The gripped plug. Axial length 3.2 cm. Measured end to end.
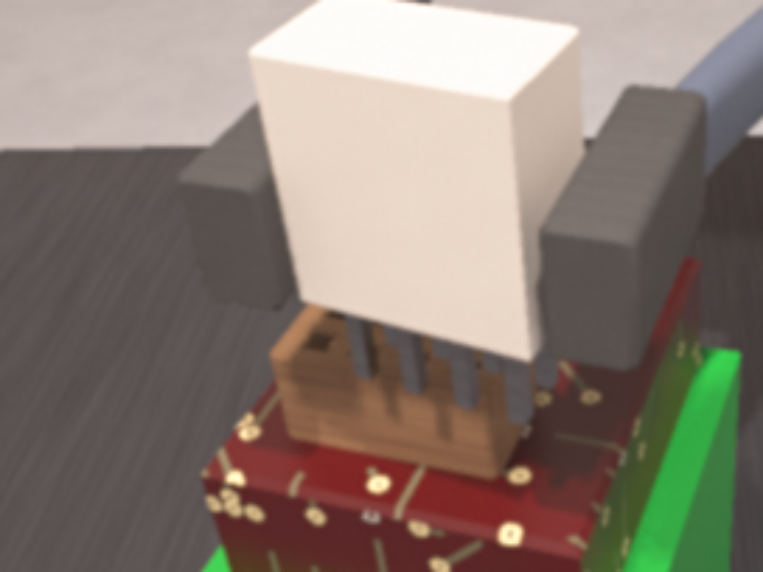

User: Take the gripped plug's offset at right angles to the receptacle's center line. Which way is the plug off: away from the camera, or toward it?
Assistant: toward
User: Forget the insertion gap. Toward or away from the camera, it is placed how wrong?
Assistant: Too much toward the camera
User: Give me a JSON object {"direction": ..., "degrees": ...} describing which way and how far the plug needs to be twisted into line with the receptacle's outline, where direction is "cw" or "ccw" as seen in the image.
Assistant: {"direction": "ccw", "degrees": 7}
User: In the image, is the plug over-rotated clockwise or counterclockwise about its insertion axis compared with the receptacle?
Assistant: clockwise
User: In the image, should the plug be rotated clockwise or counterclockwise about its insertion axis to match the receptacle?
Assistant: counterclockwise
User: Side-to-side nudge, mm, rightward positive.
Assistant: -4 mm
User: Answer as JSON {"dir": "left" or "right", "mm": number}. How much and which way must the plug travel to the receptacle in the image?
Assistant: {"dir": "left", "mm": 4}
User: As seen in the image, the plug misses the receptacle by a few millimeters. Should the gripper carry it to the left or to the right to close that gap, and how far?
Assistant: To the left, 4 mm
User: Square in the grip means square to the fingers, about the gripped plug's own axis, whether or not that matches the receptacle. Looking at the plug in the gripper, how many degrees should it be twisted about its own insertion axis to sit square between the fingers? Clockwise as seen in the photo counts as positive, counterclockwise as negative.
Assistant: -7°
